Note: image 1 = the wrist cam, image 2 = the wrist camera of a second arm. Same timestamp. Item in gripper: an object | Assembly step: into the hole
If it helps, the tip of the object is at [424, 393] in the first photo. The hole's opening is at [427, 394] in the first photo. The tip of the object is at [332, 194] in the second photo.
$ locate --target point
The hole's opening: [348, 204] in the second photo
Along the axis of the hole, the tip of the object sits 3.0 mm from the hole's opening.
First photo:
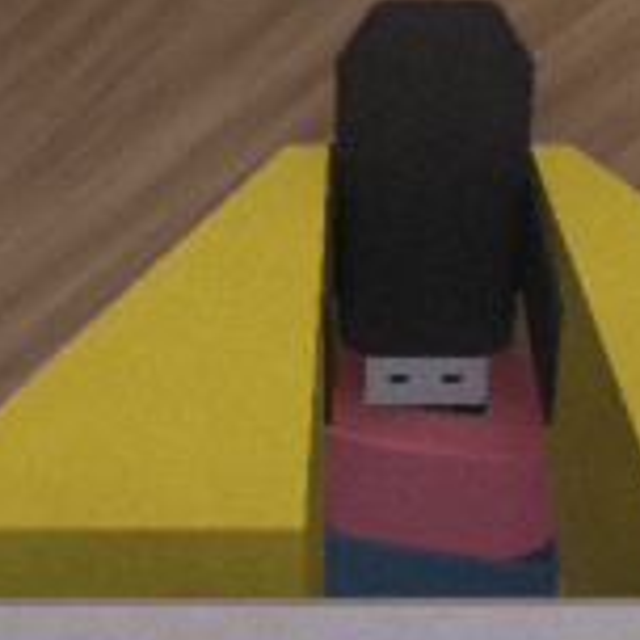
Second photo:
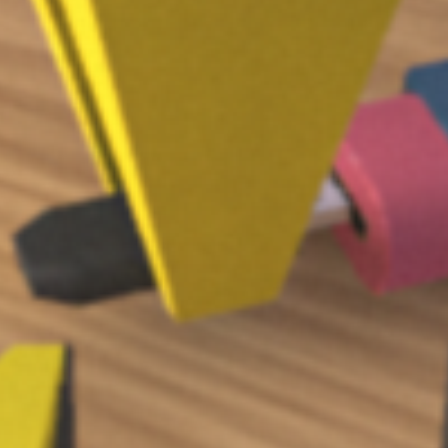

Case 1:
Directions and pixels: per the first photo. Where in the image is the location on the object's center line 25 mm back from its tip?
[429, 219]
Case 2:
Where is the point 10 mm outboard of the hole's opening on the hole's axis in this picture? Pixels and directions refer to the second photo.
[289, 218]
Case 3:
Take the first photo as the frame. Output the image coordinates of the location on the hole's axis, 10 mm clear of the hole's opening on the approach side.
[430, 330]
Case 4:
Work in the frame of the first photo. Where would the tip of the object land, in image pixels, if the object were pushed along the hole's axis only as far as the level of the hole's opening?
[423, 412]
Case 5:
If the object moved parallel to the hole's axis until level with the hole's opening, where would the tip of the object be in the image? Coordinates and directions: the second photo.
[350, 189]
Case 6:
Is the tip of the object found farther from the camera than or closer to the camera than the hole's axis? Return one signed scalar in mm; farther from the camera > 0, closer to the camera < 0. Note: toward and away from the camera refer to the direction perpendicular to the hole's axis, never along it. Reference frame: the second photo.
-2.4
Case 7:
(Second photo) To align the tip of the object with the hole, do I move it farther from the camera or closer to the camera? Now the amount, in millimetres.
2.4 mm farther
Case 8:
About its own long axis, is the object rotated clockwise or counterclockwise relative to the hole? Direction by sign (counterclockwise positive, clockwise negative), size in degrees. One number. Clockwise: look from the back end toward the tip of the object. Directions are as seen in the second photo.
12
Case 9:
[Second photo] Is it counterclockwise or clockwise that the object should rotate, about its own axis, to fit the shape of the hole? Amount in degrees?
12° clockwise
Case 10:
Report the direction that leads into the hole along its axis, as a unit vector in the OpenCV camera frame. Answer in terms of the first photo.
[0.00, 0.87, 0.50]
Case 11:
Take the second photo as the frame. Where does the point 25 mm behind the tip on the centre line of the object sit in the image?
[181, 229]
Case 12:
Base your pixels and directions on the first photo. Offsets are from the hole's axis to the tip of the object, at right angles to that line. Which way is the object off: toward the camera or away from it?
Toward the camera, 3.2 mm.
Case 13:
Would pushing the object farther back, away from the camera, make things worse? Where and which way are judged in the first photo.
No
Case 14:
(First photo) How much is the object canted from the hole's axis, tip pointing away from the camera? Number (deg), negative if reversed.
0
